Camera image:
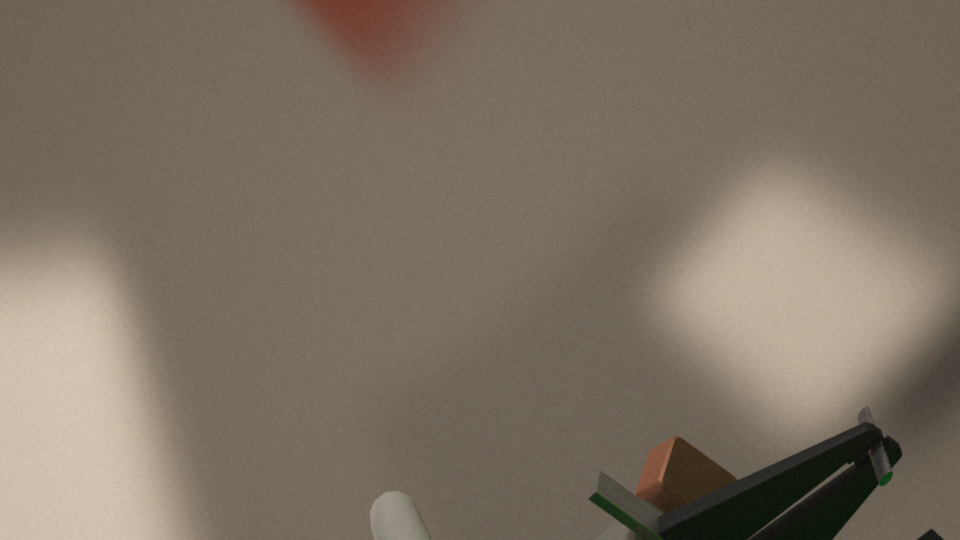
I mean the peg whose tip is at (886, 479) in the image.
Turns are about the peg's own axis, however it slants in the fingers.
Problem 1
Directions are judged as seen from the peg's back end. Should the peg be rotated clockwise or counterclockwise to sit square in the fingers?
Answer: counterclockwise
